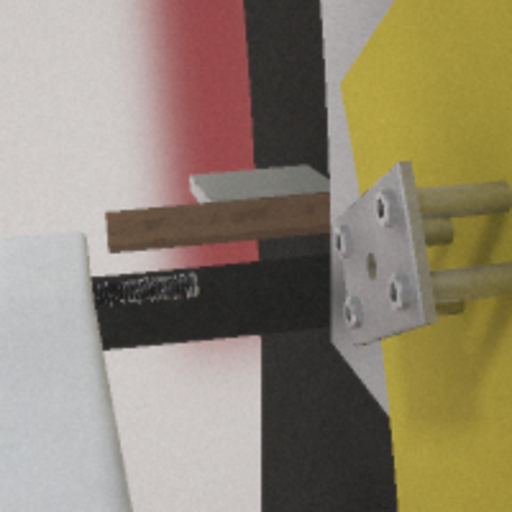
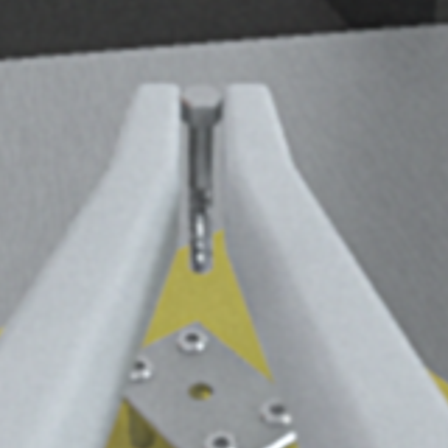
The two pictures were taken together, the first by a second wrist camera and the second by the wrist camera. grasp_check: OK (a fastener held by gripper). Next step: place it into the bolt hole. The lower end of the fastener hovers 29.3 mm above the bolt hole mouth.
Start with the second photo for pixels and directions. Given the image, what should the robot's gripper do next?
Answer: It's lined up and straight, so push it straight in.
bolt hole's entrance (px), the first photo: [371, 266]
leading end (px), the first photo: [196, 284]
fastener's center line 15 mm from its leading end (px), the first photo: [101, 294]
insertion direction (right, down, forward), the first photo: [1.00, -0.09, -0.04]
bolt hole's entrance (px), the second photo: [200, 391]
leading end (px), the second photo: [200, 267]
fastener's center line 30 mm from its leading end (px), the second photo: [200, 105]
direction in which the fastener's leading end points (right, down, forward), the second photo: [-0.01, 0.90, 0.43]
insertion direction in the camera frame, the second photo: [-0.01, 0.90, 0.43]
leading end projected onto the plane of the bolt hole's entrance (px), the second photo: [200, 391]
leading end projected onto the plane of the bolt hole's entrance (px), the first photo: [371, 266]

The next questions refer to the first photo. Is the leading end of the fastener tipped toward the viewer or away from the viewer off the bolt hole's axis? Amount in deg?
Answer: 0 deg

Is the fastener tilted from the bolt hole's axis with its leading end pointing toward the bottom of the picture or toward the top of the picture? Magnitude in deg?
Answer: 0 deg
